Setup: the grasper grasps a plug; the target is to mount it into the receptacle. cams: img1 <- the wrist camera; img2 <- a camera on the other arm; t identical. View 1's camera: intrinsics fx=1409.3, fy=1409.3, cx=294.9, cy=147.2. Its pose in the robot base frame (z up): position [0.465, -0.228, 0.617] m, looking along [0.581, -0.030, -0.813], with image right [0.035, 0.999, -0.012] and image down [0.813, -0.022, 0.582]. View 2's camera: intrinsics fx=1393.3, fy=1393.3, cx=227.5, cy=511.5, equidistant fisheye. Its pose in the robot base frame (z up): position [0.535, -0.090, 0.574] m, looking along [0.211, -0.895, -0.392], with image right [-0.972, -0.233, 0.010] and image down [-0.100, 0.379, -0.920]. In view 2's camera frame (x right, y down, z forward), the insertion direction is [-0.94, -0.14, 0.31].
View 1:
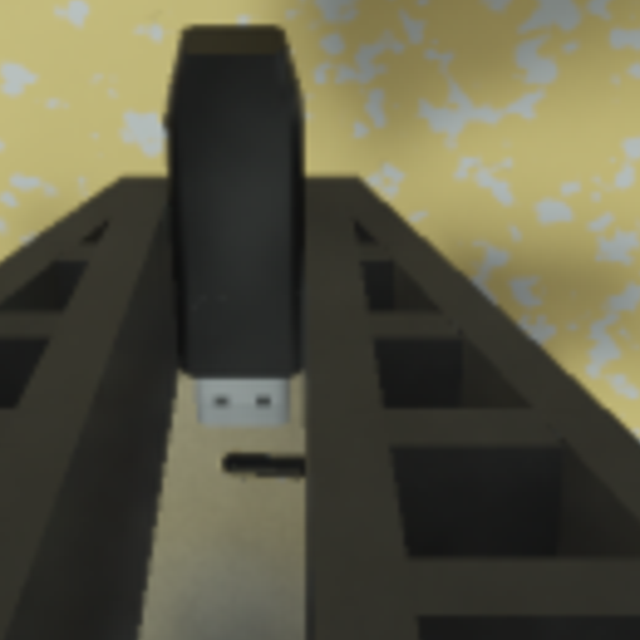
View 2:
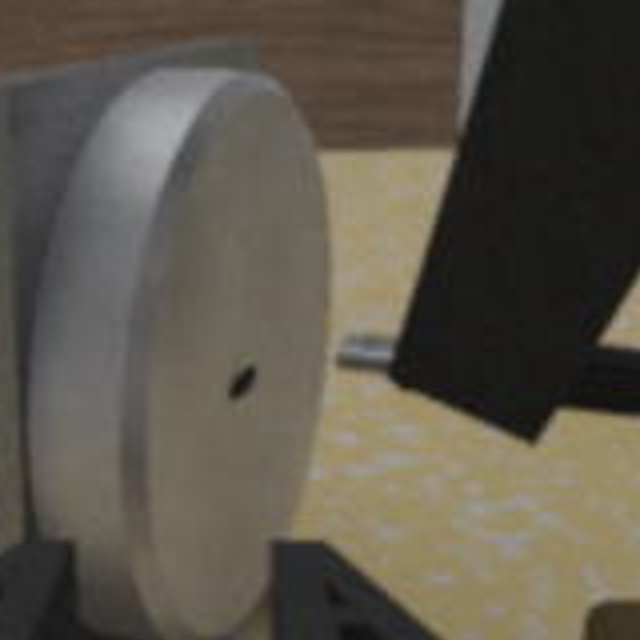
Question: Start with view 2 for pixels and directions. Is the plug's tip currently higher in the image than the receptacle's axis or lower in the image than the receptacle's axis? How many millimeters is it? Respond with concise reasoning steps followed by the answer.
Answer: Tip at x=341, y=350, receptacle at x=243, y=381
Gap along the axis ≈ 10.6 mm
Pushed straight in, it lands at x=251, y=340
Its miss has a component of 41.7 px toward the top of the picture
Scale that way ≈ 8.86 px/mm
Offset = 41.7 / 8.86 = 4.7 mm
Final answer: 4.7 mm higher

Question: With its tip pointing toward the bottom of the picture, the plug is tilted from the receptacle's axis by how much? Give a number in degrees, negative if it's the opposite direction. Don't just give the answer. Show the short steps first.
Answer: Tip at x=341, y=350
30 mm back along its center line: x=612, y=379
If it were straight, that would be at x=611, y=384
The difference has a component of 5.5 px toward the top of the picture
At about 9.31 px/mm, that's 5.5 / 9.31 = 0.6 mm
Its tail end leans asin(0.6 / 30) = 1° that way, so its tip points toward the bottom of the picture
Final answer: 1

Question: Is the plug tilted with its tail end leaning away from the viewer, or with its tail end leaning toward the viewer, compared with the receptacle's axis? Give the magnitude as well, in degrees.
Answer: 4 deg away
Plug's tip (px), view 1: x=243, y=417
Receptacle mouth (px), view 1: x=266, y=465
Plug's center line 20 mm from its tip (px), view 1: x=238, y=240
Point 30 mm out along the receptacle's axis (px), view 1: x=291, y=218
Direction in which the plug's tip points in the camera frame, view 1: [0.00, 0.82, 0.58]
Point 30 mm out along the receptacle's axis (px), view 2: x=507, y=415
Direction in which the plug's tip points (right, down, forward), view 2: [-0.96, -0.12, 0.24]
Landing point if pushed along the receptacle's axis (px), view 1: x=236, y=497

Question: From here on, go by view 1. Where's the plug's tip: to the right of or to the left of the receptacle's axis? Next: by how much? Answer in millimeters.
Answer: 2.5 mm left

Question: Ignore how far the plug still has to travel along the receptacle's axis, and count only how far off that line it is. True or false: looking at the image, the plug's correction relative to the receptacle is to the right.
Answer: True
